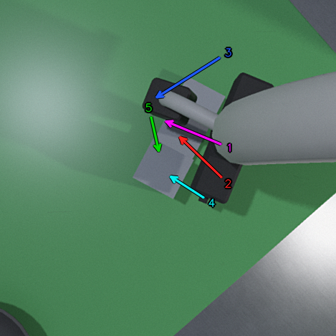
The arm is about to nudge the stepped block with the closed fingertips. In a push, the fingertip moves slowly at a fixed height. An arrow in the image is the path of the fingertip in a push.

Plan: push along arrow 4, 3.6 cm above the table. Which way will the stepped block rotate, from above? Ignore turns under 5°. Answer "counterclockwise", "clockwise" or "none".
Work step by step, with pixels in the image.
The push goes from (203, 197) to (171, 176).
In the image, it goes mostly left.
The center of mass is at (171, 152).
The push's line passes below the center of mass.
Pushing left, below the center of mass, turns it clockwise.
Answer: clockwise
